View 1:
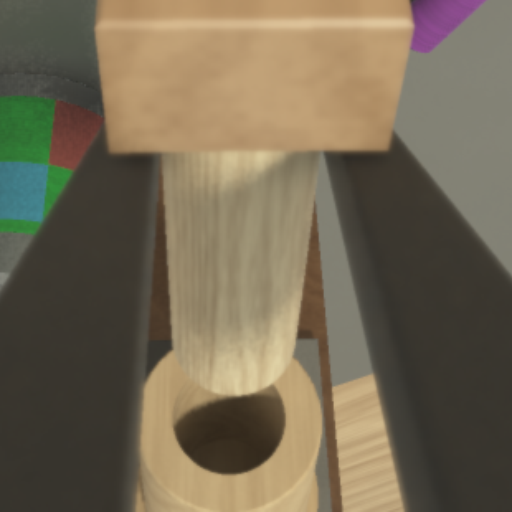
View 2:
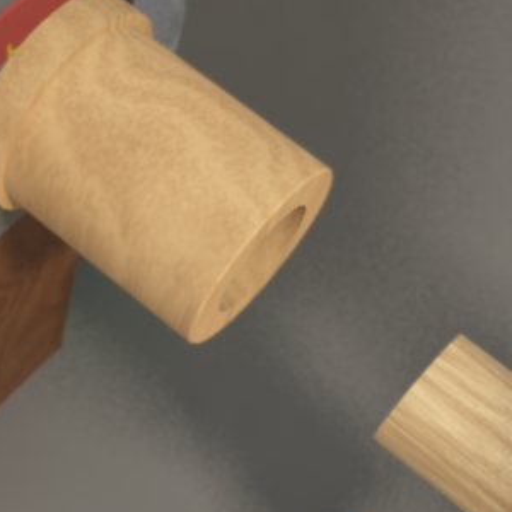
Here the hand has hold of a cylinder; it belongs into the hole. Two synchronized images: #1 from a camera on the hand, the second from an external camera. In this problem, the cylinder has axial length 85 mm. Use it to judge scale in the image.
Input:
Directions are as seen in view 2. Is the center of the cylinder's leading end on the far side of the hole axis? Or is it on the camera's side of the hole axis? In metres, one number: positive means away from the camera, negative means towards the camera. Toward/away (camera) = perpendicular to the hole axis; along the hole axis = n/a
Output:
0.0008
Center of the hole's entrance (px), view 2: [262, 259]
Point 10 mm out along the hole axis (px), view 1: [229, 392]
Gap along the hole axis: 0.0280 m
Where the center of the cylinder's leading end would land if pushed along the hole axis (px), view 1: [230, 410]
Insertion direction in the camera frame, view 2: [-0.72, -0.62, 0.29]
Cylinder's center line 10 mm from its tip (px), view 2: [476, 432]
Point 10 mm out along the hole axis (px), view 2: [317, 301]
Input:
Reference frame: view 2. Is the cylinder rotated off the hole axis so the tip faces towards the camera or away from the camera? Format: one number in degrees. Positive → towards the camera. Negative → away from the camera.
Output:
0
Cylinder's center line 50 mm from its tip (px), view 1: [241, 140]
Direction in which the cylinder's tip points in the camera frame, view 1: [-0.01, 0.67, 0.74]
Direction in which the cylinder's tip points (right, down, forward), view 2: [-0.72, -0.62, 0.29]
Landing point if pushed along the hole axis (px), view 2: [259, 264]
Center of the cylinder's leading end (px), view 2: [416, 386]
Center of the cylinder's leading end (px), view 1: [233, 335]
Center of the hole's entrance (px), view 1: [229, 416]
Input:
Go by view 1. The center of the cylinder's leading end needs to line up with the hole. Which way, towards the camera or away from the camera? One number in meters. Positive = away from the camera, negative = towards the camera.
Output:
-0.0012
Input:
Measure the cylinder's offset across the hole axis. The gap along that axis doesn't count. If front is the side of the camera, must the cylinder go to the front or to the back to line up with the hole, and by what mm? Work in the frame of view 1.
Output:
To the front, 1.2 mm.
